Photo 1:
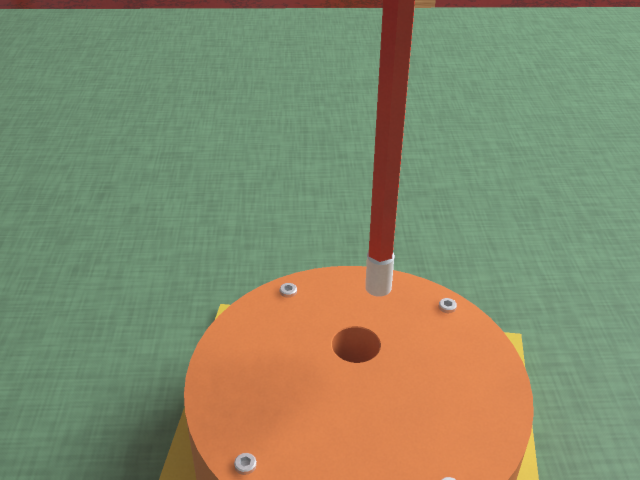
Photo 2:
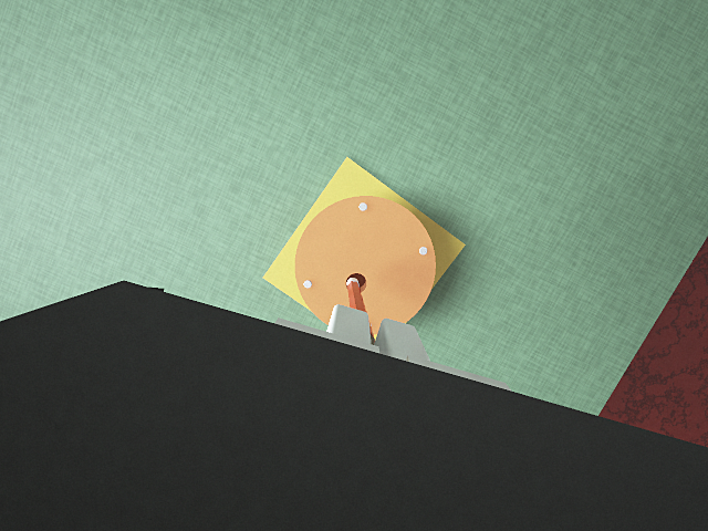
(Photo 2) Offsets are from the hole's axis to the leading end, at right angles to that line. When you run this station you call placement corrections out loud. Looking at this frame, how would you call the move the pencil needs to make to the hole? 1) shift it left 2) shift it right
2
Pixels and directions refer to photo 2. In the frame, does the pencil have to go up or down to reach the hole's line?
It has to go down in the frame.
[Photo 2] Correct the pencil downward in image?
Yes
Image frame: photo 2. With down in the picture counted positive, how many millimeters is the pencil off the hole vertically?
-5.4 mm
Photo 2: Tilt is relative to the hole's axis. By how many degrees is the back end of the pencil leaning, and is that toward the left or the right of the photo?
2°, toward the right.
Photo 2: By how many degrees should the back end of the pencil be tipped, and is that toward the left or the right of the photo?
2°, toward the left.
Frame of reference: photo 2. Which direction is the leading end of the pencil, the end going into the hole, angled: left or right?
left
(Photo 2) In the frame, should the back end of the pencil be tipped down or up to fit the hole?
down
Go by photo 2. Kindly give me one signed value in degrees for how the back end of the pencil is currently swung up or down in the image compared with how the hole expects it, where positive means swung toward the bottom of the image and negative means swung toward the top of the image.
-2°
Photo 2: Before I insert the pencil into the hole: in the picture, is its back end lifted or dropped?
Lifted
